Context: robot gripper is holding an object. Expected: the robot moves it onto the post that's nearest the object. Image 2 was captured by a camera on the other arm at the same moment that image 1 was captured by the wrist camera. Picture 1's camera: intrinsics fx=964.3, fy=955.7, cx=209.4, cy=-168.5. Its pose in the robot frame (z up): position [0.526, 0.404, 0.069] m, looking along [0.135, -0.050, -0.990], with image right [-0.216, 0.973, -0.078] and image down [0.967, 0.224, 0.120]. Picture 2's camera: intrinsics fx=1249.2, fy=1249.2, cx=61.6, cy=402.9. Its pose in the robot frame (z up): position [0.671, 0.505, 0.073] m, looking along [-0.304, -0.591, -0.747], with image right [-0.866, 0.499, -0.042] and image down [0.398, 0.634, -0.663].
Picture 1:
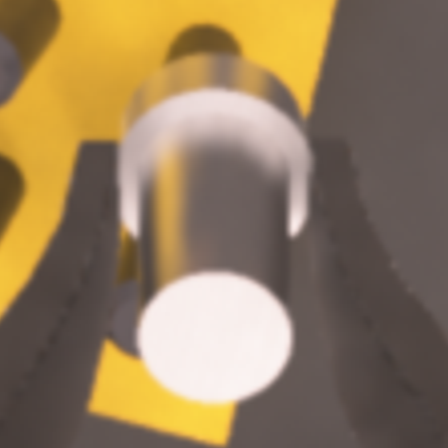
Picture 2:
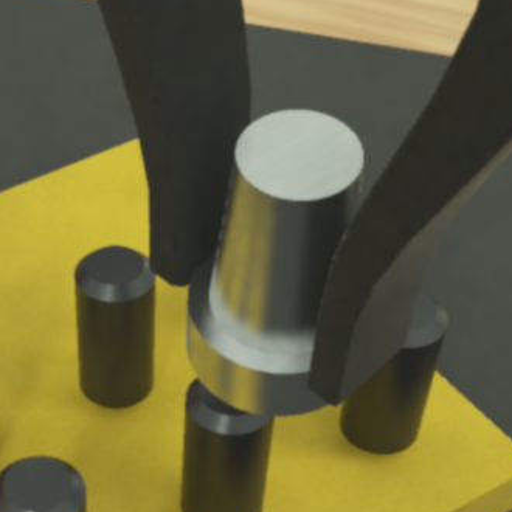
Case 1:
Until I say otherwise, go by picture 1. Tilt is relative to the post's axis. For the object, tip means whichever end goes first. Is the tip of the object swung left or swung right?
It's swung left.
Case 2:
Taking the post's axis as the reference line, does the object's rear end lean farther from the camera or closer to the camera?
Farther
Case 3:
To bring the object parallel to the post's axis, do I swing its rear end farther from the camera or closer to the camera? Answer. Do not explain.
Closer
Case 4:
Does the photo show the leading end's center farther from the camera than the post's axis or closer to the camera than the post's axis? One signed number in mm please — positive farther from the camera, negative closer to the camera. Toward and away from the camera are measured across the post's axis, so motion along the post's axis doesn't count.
-4.4
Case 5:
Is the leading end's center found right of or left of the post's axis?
Right
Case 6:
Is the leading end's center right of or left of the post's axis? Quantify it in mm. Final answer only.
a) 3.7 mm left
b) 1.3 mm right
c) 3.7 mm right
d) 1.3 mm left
c
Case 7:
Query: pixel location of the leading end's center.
(213, 137)
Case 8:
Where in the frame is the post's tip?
(189, 127)
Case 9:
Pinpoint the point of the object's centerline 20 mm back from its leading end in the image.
(214, 227)
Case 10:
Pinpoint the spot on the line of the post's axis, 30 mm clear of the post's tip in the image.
(164, 233)
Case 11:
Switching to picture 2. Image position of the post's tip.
(231, 391)
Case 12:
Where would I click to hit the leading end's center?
(275, 343)
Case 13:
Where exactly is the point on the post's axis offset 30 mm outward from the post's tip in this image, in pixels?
(244, 242)
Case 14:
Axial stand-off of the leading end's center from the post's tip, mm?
11.0 mm
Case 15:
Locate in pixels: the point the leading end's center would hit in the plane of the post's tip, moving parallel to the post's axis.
(269, 394)
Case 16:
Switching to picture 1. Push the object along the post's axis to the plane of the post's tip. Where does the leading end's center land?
(218, 105)
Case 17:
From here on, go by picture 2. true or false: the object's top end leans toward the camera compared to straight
true
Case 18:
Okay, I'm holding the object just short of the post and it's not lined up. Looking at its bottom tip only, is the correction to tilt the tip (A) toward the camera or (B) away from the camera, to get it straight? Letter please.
A
